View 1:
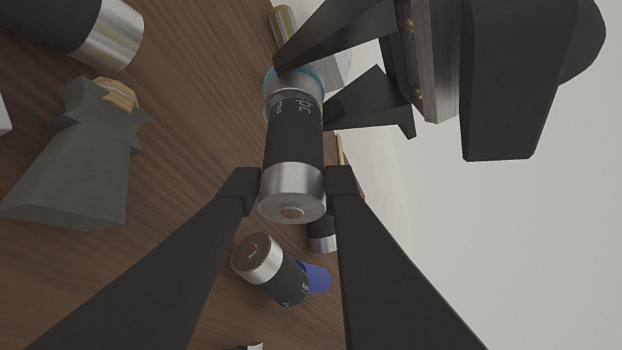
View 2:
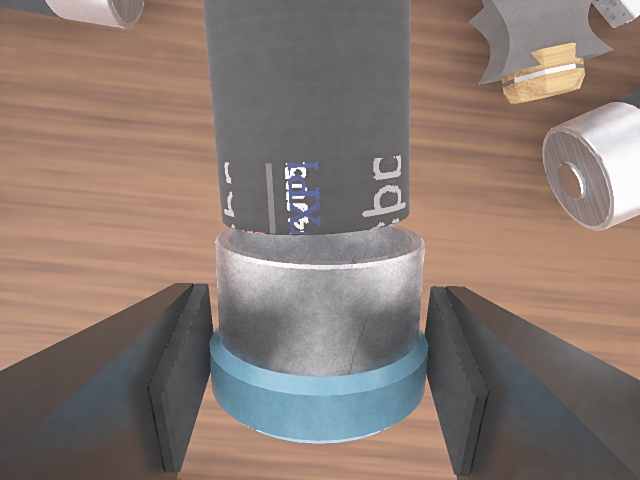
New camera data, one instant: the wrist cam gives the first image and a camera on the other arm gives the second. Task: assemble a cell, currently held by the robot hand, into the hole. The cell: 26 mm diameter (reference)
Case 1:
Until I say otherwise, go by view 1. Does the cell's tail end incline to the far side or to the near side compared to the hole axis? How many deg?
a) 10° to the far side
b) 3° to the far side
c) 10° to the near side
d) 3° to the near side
b
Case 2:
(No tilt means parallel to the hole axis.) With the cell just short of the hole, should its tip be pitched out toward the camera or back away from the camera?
Back away from the camera
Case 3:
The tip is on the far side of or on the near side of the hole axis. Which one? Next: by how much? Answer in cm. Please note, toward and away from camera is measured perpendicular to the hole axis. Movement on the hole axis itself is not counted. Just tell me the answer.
0.0 cm
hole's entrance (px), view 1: [292, 114]
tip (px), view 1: [295, 118]
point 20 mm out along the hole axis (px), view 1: [290, 143]
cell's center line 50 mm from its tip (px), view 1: [291, 210]
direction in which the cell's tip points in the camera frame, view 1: [0.00, -0.82, 0.57]
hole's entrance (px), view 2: [320, 235]
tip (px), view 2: [315, 216]
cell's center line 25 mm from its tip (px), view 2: [307, 26]
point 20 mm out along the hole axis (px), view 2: [321, 92]
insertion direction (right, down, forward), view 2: [-0.01, 0.97, 0.25]
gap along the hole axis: 0.3 cm
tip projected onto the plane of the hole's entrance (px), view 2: [315, 238]
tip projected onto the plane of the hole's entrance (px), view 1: [296, 114]
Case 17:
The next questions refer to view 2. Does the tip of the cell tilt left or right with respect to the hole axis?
right
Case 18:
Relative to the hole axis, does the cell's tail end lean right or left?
left
